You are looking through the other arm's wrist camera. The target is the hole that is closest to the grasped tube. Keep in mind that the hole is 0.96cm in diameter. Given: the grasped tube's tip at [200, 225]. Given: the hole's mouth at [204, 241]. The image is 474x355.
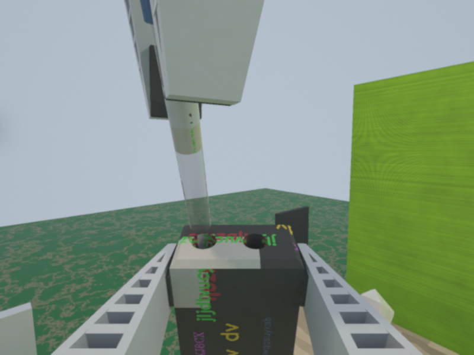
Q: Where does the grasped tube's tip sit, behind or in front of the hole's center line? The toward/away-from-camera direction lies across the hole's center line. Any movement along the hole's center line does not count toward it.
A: behind
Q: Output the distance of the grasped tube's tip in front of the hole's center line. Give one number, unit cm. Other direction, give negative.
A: -0.49
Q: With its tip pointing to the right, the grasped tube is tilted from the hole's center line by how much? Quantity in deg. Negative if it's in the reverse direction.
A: 3
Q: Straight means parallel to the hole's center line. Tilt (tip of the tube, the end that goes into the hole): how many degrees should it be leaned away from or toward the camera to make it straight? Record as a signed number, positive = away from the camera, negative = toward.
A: -19°
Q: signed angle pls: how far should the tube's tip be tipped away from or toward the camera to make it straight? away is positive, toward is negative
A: -19°
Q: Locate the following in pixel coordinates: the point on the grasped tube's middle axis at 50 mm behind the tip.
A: [182, 106]
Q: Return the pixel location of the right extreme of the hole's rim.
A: [216, 239]
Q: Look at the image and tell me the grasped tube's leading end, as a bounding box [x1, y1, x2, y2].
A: [191, 218, 209, 233]
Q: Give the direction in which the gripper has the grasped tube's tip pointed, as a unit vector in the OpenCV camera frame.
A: [0.00, 0.74, 0.67]
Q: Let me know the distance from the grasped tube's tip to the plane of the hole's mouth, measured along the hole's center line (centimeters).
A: 0.38 cm
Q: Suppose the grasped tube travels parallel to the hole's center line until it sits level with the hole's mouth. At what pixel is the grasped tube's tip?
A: [201, 233]
